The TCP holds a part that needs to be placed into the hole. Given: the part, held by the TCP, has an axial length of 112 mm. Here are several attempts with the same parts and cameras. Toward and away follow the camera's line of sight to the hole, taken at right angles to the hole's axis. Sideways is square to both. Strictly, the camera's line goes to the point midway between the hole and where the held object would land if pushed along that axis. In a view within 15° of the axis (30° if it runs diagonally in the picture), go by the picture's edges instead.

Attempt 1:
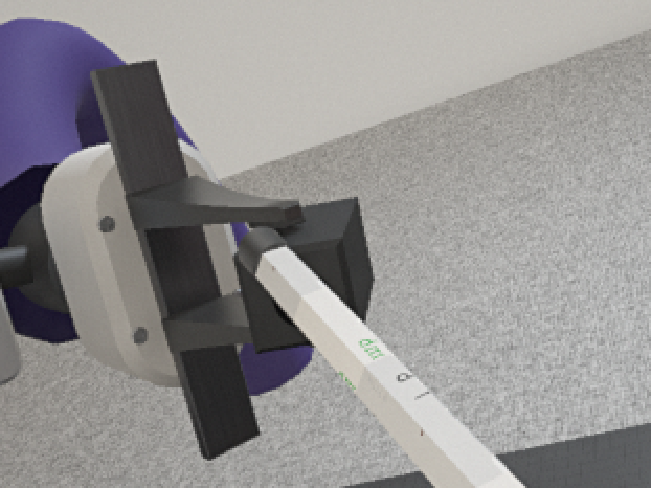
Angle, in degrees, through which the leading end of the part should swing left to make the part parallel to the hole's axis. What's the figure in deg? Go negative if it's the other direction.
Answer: -31
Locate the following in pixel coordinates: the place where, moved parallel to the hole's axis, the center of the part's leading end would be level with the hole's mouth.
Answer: [261, 241]
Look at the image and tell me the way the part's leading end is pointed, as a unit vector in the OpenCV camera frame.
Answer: [-0.52, -0.33, 0.79]

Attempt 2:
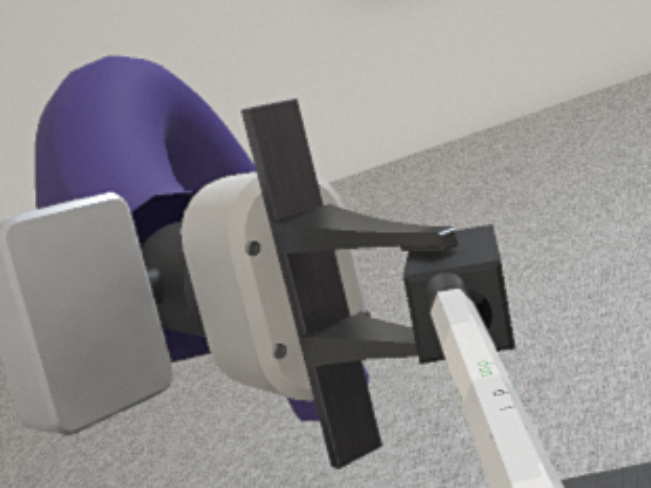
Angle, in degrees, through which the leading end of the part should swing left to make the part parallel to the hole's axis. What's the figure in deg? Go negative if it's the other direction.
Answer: -8
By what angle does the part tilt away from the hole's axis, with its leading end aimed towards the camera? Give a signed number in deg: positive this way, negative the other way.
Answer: 2
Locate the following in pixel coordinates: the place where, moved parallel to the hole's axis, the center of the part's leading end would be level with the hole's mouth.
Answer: [445, 280]
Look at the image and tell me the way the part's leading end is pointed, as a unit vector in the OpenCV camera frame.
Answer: [-0.13, -0.21, 0.97]

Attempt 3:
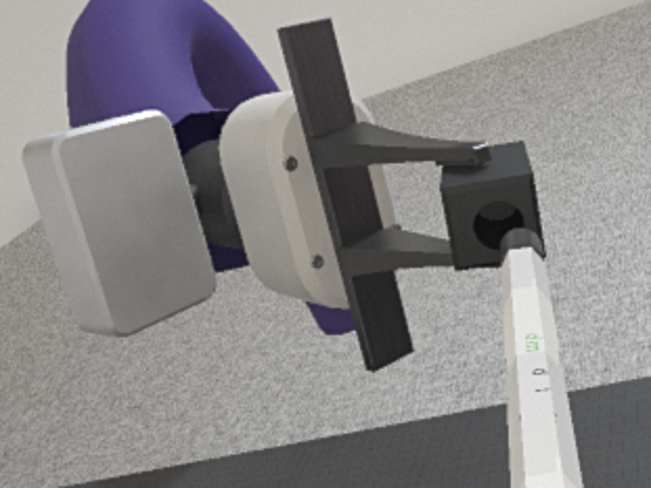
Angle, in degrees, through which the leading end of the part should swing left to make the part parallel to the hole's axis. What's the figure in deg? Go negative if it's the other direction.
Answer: 2
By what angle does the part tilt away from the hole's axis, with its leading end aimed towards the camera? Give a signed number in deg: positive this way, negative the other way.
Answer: 3
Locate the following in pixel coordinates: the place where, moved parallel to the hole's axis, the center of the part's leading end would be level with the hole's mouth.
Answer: [515, 216]
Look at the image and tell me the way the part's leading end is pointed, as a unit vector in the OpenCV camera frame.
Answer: [0.05, -0.32, 0.95]

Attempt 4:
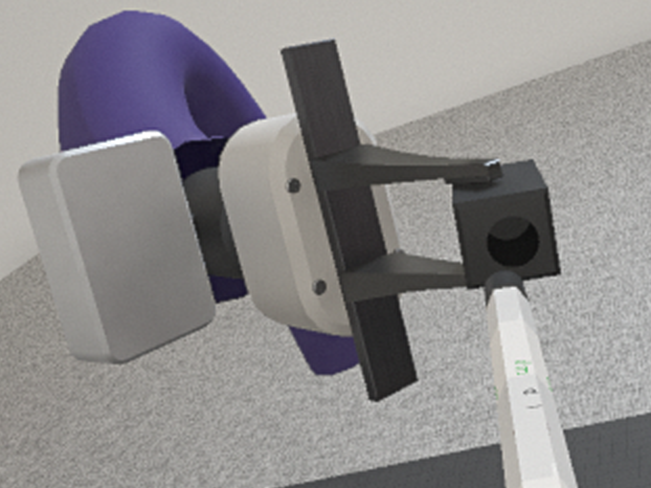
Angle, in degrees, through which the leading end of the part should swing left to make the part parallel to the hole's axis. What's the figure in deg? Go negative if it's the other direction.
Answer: 0
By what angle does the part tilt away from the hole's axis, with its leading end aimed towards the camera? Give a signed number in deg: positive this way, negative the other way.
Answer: 0
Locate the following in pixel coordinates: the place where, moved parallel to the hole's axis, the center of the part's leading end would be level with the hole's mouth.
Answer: [500, 267]
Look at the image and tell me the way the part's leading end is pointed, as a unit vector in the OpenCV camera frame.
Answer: [0.01, -0.21, 0.98]

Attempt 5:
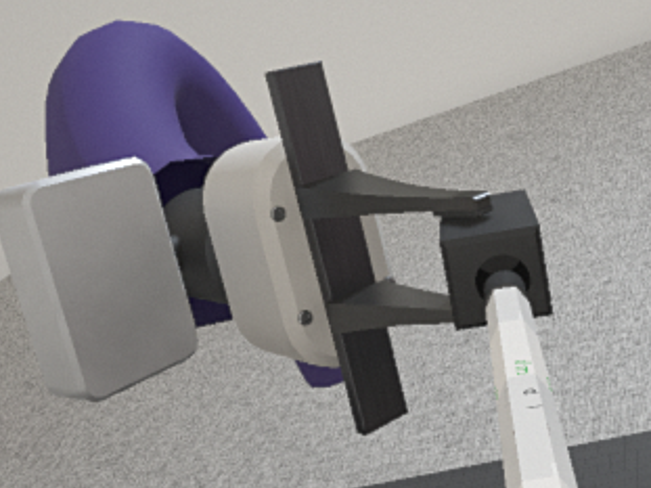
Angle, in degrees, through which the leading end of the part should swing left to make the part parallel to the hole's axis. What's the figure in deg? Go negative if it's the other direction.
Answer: 0
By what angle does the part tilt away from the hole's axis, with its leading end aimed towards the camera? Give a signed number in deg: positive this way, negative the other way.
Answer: 0
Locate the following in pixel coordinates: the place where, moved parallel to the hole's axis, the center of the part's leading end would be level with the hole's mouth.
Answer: [502, 281]
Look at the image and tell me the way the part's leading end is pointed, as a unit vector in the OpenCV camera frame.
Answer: [0.01, -0.21, 0.98]

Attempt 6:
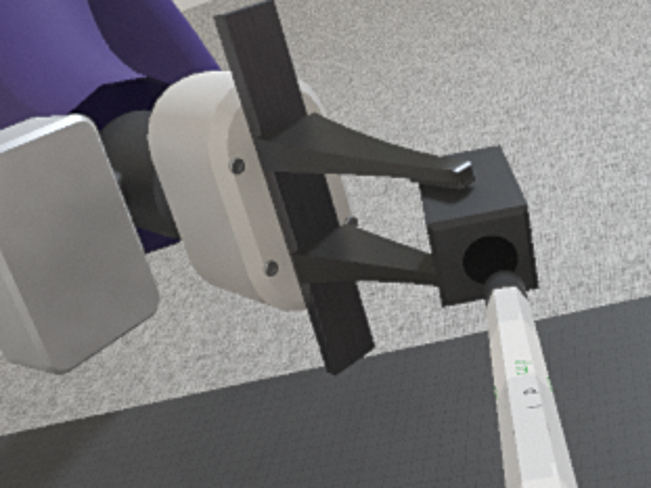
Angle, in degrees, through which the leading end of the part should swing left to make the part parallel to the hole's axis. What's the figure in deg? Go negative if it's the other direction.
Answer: 3
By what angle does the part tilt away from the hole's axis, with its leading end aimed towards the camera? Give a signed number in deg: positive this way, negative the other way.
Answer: -12
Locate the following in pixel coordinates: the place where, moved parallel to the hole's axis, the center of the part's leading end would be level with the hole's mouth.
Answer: [500, 277]
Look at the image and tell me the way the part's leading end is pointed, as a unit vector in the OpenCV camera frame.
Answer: [0.01, -0.21, 0.98]

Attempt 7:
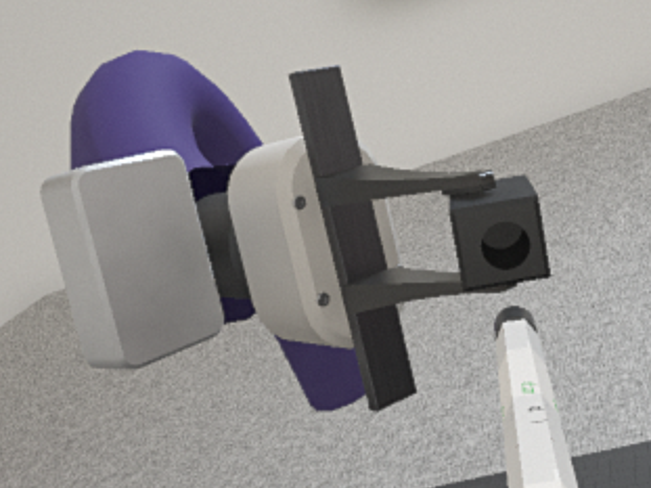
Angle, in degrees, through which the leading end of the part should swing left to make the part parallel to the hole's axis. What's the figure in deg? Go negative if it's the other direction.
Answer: 1
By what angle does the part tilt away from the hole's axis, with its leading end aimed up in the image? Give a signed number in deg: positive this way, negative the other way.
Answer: -2
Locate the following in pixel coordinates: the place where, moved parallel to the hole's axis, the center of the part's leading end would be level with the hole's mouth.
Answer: [506, 289]
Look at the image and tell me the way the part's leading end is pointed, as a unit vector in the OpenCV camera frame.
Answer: [0.03, -0.12, 0.99]

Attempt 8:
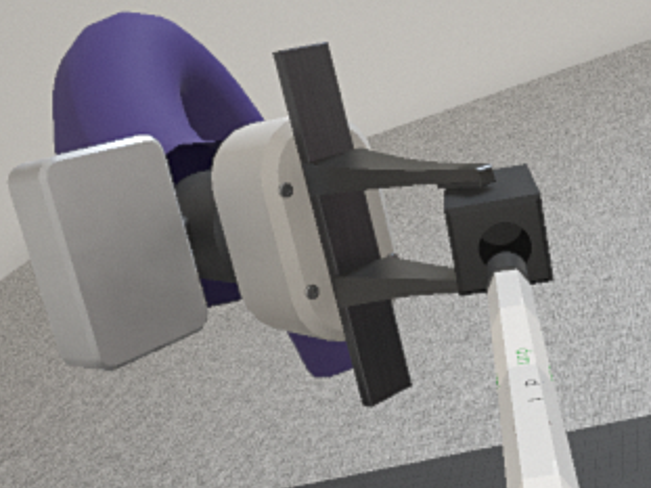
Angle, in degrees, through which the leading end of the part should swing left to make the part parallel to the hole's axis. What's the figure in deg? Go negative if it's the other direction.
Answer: 1
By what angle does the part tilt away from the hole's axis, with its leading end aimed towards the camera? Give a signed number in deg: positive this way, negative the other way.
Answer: 3
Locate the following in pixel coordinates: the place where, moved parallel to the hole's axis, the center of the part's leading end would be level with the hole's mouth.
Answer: [502, 252]
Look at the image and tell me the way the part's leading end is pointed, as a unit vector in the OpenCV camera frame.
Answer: [0.01, -0.26, 0.97]
